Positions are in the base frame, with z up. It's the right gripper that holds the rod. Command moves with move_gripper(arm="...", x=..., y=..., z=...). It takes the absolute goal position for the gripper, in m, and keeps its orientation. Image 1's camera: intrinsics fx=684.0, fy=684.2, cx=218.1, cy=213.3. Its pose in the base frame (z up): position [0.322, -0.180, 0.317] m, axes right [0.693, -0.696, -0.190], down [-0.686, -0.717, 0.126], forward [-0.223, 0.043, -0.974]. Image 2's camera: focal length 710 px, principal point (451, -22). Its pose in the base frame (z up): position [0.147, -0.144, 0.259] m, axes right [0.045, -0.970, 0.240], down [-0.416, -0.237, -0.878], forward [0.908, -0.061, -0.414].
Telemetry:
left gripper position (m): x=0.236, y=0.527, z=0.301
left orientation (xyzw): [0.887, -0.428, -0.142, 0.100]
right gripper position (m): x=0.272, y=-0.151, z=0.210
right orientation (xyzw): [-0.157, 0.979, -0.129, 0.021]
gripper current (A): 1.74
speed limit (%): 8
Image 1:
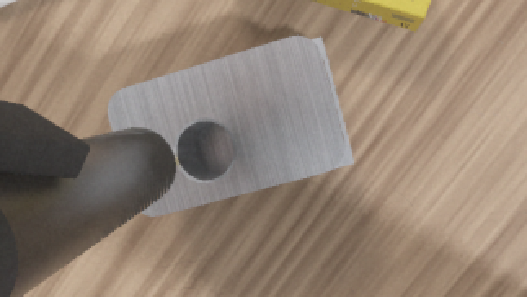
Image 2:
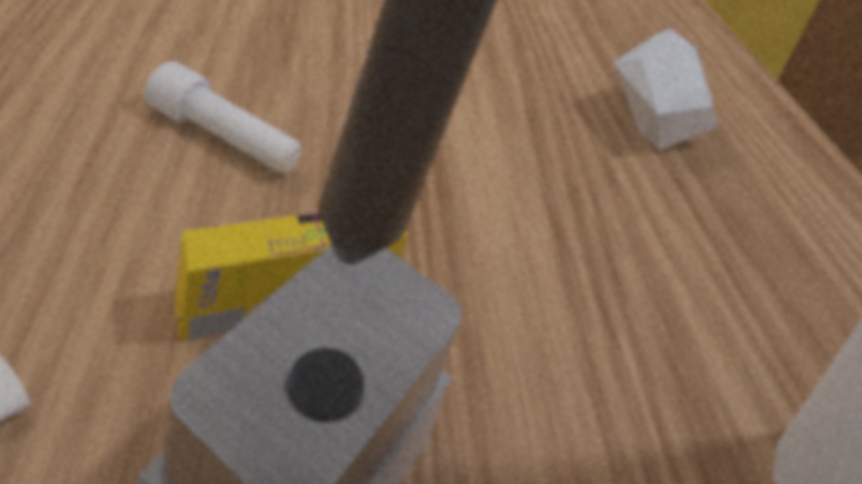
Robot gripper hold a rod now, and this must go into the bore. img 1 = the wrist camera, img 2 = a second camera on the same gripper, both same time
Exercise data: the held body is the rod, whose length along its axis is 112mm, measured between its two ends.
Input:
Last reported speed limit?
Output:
8%

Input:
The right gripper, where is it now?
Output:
x=0.272, y=-0.151, z=0.210

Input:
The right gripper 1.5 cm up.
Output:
move_gripper(arm="right", x=0.272, y=-0.151, z=0.225)
